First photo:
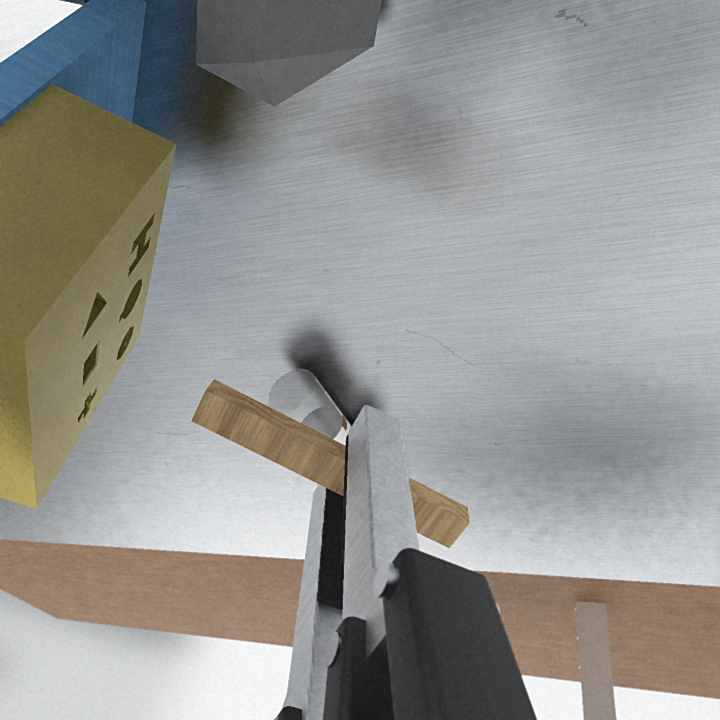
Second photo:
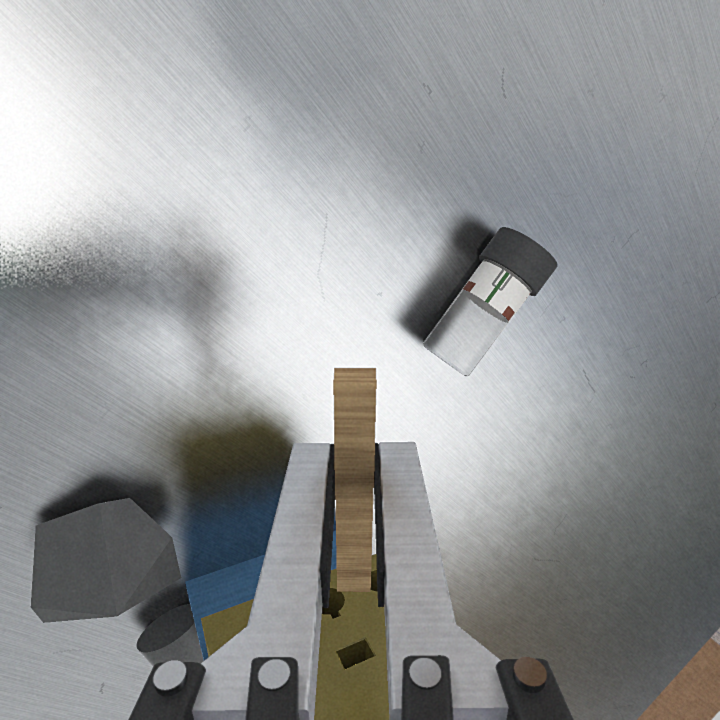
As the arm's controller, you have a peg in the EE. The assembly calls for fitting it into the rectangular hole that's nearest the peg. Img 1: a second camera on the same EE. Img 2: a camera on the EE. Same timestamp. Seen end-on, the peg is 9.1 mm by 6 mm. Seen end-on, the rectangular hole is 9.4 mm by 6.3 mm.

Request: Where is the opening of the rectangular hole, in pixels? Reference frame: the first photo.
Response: (91, 363)
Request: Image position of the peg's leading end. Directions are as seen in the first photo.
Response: (202, 400)
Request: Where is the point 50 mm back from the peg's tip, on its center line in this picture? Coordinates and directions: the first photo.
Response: (391, 494)
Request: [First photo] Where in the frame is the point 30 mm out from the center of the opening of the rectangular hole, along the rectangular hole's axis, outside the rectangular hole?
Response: (221, 414)
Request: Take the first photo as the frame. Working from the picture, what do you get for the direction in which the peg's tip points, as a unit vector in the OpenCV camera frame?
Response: [-0.88, -0.46, -0.11]
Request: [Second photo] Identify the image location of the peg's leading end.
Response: (353, 582)
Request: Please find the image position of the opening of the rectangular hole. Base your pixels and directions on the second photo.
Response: (355, 652)
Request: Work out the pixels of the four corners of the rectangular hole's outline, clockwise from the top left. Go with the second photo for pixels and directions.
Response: (336, 650), (365, 638), (374, 655), (344, 668)
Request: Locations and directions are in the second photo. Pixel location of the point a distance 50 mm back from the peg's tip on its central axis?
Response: (354, 443)
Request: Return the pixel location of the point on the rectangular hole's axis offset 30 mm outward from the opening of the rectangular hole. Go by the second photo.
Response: (352, 576)
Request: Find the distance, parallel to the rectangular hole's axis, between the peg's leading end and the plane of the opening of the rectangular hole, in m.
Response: 0.0248 m
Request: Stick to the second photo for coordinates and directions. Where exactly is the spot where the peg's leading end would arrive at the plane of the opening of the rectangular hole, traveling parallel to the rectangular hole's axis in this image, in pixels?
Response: (356, 643)
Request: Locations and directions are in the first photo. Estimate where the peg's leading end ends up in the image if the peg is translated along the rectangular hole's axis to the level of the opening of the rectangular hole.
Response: (96, 358)
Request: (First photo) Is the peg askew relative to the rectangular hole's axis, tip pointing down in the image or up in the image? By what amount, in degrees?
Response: Up, 5 degrees
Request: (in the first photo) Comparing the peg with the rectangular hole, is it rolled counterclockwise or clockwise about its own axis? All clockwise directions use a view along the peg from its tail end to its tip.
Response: Clockwise
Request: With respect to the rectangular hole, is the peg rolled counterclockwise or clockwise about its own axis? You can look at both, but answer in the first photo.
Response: Clockwise
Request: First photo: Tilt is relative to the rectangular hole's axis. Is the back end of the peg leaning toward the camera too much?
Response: Yes
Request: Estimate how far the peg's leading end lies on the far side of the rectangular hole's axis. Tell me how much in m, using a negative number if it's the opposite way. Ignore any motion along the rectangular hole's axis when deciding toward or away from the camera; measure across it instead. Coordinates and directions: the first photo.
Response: 0.0027
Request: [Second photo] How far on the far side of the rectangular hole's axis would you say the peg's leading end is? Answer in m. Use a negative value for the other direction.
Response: 0.0030
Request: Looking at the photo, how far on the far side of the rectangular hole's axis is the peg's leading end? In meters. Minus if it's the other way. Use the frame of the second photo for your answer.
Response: 0.0030
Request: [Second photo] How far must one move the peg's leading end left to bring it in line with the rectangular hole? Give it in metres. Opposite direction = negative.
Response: 0.0004
